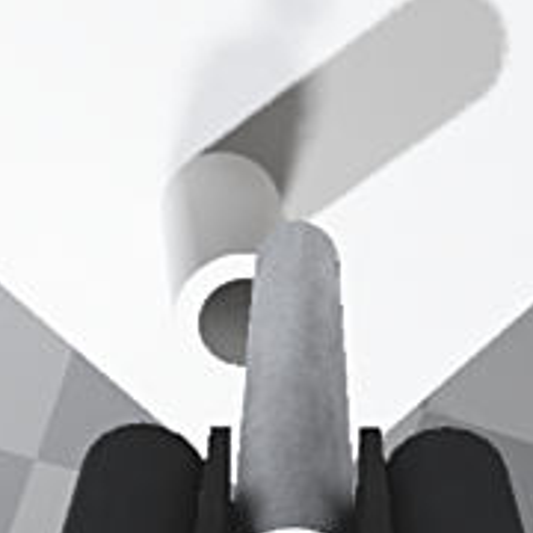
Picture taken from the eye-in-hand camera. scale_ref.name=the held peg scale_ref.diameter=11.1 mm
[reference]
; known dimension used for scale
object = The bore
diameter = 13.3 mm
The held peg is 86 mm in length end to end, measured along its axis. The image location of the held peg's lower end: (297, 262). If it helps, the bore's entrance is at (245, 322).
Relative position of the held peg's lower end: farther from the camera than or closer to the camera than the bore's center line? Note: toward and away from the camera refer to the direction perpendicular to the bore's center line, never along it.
Closer
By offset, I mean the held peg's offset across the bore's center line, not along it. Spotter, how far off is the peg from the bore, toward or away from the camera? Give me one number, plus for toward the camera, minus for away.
+8.8 mm
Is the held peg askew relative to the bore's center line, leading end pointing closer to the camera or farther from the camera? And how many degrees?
5° farther
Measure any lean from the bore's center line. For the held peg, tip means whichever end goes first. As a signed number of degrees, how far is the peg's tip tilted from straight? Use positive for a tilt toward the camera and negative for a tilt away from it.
-5°
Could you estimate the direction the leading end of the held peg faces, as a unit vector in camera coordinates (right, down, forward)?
[0.00, -0.47, 0.88]
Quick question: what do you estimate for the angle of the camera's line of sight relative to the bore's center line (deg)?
24
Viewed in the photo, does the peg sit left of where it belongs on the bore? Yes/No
No
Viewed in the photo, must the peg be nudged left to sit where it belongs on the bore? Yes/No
Yes
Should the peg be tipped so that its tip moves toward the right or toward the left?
Its tip should move toward the left.
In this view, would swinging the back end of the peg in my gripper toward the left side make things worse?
Yes
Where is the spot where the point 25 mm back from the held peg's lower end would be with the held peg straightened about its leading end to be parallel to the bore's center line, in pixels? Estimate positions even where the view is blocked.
(322, 339)
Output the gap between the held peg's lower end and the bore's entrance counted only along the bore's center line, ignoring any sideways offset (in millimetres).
5.9
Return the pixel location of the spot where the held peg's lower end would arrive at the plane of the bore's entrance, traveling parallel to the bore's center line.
(292, 246)
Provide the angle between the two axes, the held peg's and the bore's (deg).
8
